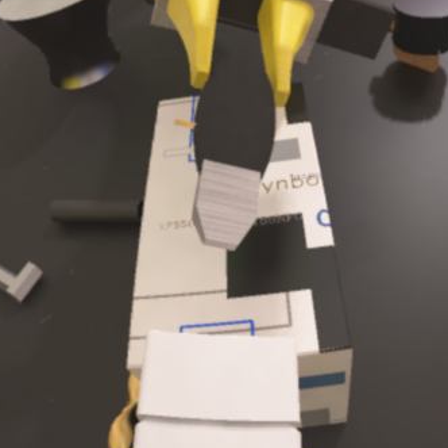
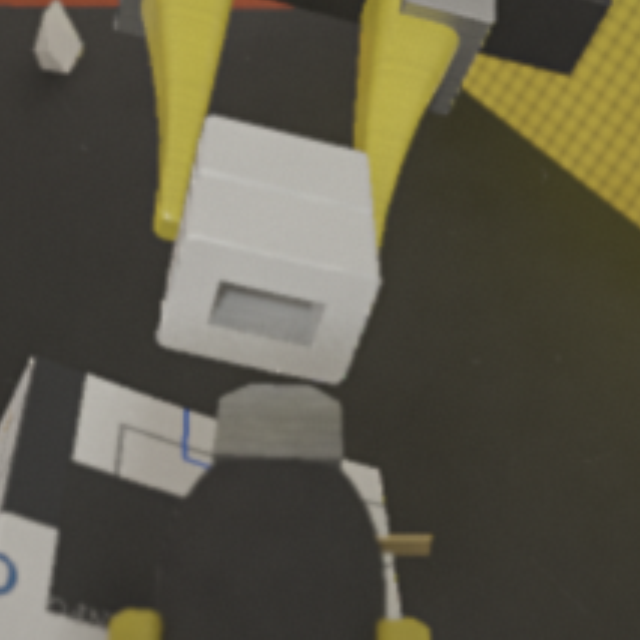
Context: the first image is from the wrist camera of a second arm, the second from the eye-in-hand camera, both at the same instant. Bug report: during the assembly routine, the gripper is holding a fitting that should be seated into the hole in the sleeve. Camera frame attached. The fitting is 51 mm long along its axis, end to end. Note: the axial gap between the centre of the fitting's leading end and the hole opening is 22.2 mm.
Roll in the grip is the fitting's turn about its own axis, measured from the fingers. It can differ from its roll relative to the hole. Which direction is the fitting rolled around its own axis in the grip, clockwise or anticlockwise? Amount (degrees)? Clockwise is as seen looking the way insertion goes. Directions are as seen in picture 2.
0°
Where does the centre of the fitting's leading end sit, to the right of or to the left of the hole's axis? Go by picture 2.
right
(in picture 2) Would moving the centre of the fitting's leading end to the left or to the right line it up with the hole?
left
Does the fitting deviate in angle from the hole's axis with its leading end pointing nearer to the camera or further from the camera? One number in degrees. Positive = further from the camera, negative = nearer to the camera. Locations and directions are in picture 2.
12
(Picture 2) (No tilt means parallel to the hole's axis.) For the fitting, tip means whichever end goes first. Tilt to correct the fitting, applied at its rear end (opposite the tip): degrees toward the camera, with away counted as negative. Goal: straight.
-12°
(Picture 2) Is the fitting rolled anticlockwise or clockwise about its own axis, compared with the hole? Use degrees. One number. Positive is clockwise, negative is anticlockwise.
-13
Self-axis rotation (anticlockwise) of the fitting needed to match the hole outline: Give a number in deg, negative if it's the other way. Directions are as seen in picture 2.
-13
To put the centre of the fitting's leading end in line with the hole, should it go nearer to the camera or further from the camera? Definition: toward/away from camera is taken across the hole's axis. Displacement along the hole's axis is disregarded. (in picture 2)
further
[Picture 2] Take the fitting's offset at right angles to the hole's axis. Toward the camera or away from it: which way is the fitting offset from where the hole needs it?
Toward
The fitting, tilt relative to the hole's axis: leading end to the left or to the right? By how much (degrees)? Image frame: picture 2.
right, 1°
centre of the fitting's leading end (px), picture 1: (220, 244)
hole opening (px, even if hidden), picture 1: (220, 355)
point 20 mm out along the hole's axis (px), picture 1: (224, 268)
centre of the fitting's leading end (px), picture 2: (281, 397)
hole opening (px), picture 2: (266, 314)
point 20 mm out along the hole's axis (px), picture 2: (261, 415)
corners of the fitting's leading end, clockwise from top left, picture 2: (251, 384), (311, 386), (310, 410), (251, 408)
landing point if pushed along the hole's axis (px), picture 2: (284, 285)
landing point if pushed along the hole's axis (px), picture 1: (214, 344)
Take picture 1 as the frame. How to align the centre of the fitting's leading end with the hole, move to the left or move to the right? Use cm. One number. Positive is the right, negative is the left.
0.1
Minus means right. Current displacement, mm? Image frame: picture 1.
1 mm
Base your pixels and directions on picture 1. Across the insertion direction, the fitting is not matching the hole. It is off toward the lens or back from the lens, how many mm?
Toward the lens, 5 mm.
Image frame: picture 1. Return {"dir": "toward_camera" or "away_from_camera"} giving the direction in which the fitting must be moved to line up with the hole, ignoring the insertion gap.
{"dir": "away_from_camera"}
